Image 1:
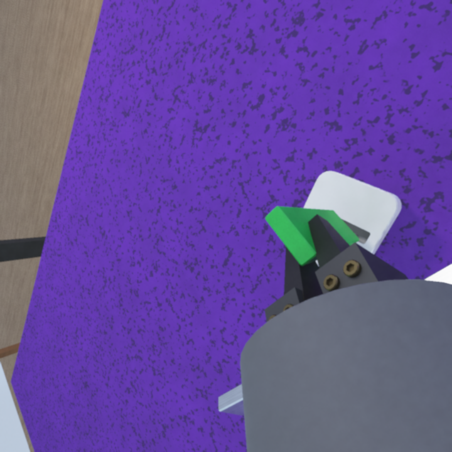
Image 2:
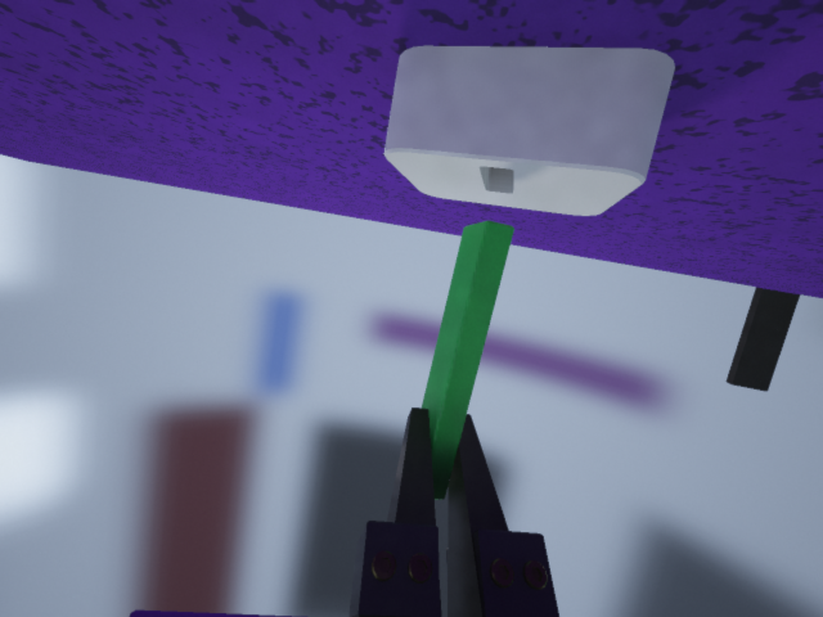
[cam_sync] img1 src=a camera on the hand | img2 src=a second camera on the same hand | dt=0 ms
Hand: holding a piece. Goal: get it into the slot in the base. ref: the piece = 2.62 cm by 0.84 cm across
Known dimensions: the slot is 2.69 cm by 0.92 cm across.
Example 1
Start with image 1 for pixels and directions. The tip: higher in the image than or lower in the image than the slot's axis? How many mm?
Higher, 2 mm
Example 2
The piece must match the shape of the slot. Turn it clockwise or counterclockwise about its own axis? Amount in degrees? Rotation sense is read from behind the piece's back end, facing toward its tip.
Counterclockwise, 22 degrees
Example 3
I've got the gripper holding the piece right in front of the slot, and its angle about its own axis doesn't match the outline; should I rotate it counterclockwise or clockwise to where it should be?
Rotate it 22° counterclockwise.
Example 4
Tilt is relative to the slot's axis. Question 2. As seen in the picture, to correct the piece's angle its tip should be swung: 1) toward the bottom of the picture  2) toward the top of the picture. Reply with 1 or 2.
2
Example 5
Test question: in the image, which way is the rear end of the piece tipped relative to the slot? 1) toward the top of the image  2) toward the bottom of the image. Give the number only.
1
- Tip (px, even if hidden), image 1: (341, 228)
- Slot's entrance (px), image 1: (348, 229)
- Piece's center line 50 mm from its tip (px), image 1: (316, 231)
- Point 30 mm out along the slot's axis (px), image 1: (336, 233)
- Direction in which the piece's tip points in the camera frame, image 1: [0.59, -0.03, 0.81]
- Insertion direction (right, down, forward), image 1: [0.61, -0.06, 0.79]
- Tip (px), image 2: (486, 226)
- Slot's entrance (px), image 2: (497, 181)
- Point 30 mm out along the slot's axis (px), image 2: (477, 280)
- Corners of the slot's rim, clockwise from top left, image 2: (478, 165), (514, 169), (513, 194), (485, 190)
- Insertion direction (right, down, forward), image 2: [0.18, -0.97, -0.14]
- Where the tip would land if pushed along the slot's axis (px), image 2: (495, 183)
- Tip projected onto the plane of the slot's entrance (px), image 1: (346, 226)
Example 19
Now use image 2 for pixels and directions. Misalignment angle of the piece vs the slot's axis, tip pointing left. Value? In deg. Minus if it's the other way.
-2
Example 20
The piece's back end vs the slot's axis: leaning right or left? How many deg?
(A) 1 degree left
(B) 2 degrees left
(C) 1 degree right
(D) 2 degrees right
B
